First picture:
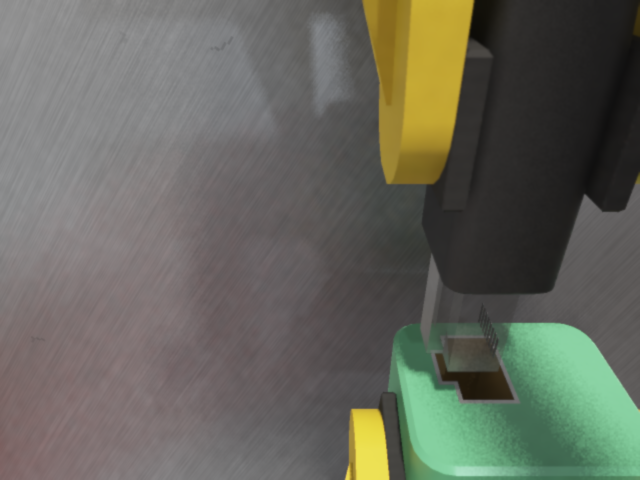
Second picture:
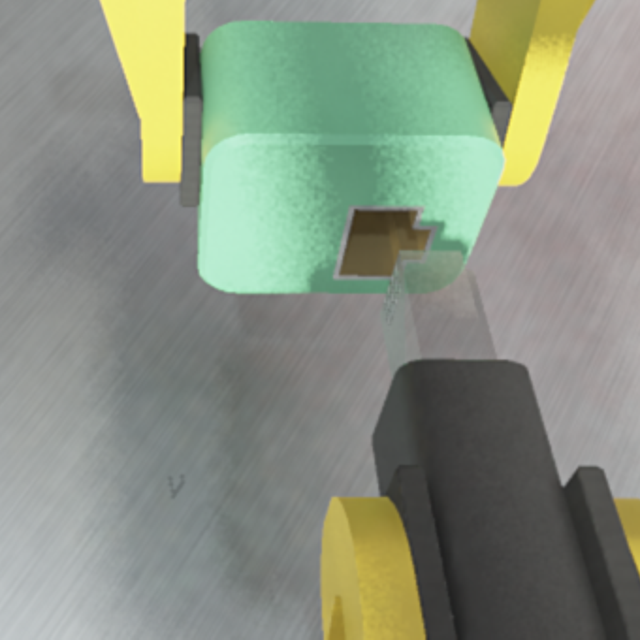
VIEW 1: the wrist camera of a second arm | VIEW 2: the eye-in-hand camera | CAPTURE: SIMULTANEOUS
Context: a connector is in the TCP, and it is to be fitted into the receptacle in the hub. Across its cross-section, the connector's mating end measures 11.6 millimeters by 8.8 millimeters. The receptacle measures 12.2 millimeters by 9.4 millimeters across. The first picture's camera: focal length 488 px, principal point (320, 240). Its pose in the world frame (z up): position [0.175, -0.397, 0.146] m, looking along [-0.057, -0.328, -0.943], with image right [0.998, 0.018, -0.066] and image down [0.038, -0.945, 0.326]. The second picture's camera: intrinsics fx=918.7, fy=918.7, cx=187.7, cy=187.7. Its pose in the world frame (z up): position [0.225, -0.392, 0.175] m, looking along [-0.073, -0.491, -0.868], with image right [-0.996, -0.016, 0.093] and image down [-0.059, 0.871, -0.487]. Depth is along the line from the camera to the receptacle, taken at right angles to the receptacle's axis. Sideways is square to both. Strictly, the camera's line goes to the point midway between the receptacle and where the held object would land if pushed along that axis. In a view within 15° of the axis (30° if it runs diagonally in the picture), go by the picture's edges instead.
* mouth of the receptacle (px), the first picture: (476, 366)
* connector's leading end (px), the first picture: (461, 341)
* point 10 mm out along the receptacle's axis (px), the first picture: (489, 316)
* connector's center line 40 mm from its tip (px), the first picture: (526, 42)
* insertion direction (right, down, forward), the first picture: [0.00, 0.84, 0.54]
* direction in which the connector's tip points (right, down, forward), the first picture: [0.00, 0.85, 0.53]
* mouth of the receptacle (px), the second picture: (376, 244)
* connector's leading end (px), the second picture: (418, 281)
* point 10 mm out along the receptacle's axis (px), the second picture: (390, 314)
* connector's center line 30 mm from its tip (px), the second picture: (477, 552)
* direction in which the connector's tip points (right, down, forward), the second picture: [0.00, -0.74, 0.68]
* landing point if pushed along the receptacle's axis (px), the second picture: (408, 238)
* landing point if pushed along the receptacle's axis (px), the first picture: (455, 372)
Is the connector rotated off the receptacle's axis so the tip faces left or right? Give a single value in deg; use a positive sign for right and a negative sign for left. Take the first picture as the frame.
0
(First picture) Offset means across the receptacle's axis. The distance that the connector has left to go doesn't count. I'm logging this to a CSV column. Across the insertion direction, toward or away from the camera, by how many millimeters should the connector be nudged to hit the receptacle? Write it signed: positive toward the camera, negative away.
-2.4
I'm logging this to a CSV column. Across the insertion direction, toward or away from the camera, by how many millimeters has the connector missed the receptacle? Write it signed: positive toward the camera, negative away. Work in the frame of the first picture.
2.4
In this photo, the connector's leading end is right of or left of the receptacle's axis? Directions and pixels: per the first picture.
left
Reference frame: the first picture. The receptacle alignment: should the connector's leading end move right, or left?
right
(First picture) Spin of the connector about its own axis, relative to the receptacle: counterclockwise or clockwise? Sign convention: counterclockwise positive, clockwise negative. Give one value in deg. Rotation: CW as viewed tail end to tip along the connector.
0
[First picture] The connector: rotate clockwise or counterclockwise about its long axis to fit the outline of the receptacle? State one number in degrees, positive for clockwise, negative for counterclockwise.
0
